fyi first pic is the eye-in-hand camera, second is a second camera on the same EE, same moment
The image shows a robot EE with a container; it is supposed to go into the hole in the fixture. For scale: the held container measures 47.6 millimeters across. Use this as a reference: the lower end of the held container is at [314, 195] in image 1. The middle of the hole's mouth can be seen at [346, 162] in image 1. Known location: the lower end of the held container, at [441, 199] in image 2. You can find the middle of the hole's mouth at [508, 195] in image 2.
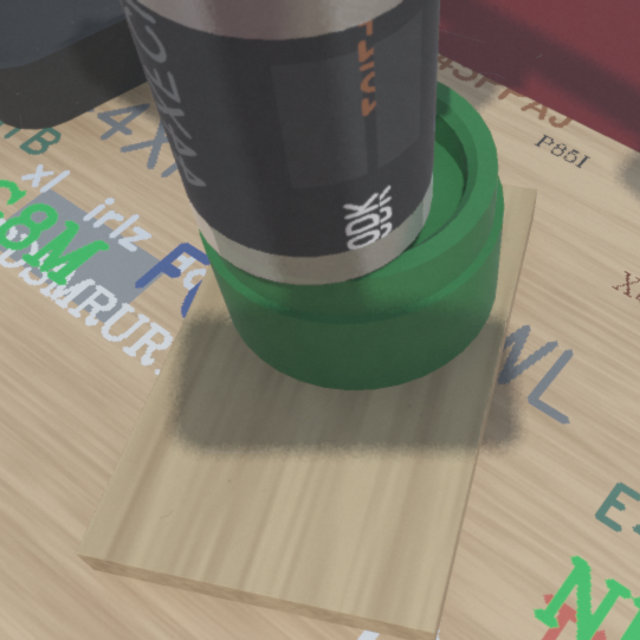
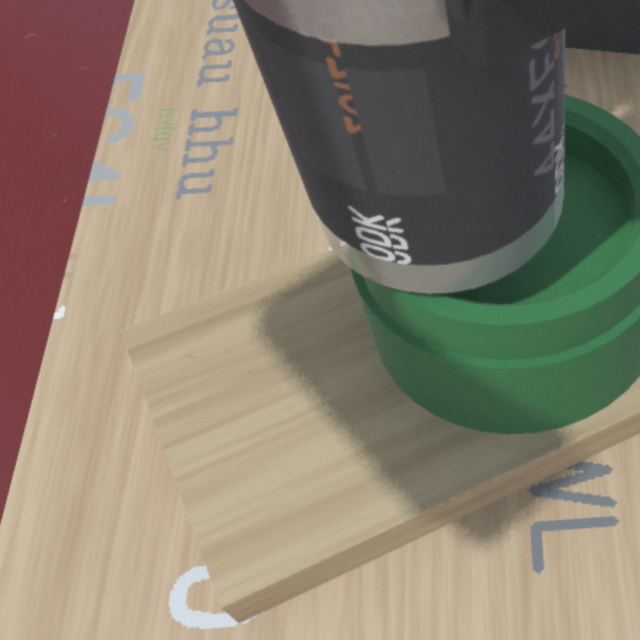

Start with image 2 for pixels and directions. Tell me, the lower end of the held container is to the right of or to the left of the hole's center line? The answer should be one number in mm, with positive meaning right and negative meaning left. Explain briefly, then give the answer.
Leading end at [441, 199], hole at [508, 195]
Gap along the axis ≈ 2.3 mm
Pushed straight in, it lands at [443, 208]
Its miss has a component of 66.1 px left
Scale that way ≈ 5.05 px/mm
Offset = 66.1 / 5.05 = 13.1 mm
Answer: -13.1

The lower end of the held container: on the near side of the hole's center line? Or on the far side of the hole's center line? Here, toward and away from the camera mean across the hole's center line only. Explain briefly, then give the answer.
Image 2: leading end at [441, 199], hole at [508, 195]
Image 1: leading end at [314, 195], hole at [346, 162]
Let g be the gap along the axis, d the offset away from image 2's camera, and s the offset to the right in image 2
s ≈ -13.1 mm
In image 2 it looks -0.1 mm out along the axis: 0.72 g + 0.69 d + 0.04 s = -0.1
In image 1 it looks -7.4 mm across the axis (right is positive): -0.75 d + 0.67 s = -7.4
Solving: g = 2.3 mm, d = -1.8 mm
Answer: Near side

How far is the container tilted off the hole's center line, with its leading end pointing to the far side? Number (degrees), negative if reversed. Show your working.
Leading end at [441, 199]
30 mm back along its center line: [417, 67]
If it were straight, that would be at [418, 61]
The difference has a component of 6.2 px to the near side
At about 4.06 px/mm, that's 6.2 / 4.06 = 1.5 mm
Its top leans asin(1.5 / 30) = 3° that way, so its leading end points to the far side
Answer: +3
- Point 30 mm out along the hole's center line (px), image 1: [328, 29]
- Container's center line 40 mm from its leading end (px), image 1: [287, 10]
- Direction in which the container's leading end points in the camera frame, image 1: [-0.05, 0.43, 0.90]
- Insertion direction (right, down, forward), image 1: [-0.01, 0.46, 0.89]
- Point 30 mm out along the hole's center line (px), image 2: [498, 60]
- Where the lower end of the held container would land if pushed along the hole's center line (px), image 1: [315, 203]

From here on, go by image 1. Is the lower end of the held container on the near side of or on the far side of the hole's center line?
Near side

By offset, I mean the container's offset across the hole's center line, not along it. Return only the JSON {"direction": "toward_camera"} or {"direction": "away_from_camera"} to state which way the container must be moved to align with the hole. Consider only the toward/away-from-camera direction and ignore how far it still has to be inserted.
{"direction": "away_from_camera"}
